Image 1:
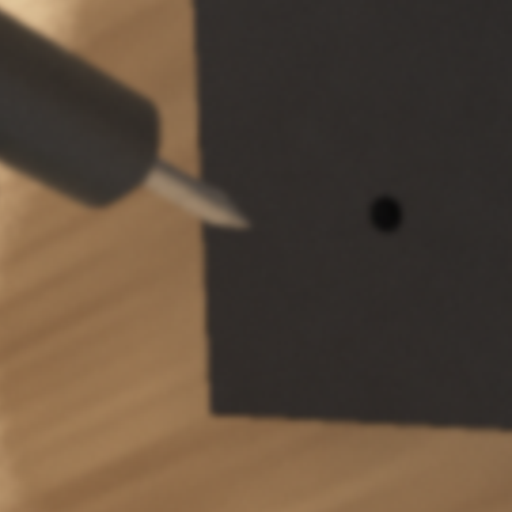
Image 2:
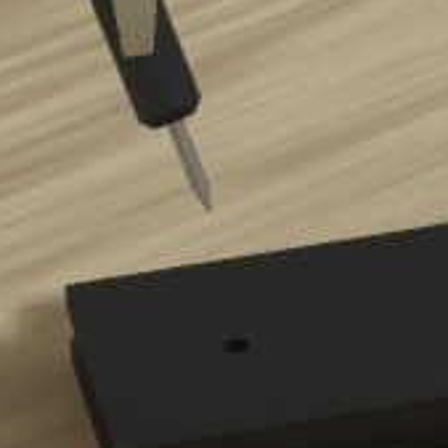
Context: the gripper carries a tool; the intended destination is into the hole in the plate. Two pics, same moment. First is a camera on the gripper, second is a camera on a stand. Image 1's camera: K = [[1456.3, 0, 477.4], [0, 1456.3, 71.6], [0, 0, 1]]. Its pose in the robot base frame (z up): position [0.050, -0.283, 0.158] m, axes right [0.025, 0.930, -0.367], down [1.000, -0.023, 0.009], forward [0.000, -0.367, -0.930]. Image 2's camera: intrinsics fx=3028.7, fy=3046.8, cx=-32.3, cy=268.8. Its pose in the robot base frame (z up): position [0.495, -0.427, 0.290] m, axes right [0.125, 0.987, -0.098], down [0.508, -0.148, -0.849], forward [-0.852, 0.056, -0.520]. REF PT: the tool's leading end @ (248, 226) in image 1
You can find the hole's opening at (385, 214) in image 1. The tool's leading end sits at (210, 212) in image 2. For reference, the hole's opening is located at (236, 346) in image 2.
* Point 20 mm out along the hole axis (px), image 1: (302, 234)
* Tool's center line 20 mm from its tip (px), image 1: (100, 143)
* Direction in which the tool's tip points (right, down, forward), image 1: [0.55, 0.44, 0.71]
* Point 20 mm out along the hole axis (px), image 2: (230, 245)
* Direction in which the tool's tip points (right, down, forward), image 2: [0.37, 0.92, 0.07]
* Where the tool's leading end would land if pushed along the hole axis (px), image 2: (219, 344)
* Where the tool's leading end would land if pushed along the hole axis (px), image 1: (364, 202)
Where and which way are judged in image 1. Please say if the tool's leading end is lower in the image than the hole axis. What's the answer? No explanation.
No
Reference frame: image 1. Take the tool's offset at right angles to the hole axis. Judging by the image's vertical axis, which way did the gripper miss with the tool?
Up
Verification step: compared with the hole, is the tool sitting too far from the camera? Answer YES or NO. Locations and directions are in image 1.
YES
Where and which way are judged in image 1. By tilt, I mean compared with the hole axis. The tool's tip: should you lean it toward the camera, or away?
away
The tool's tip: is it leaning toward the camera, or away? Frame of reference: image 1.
toward
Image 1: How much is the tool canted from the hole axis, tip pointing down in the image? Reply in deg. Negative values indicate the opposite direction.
29.8
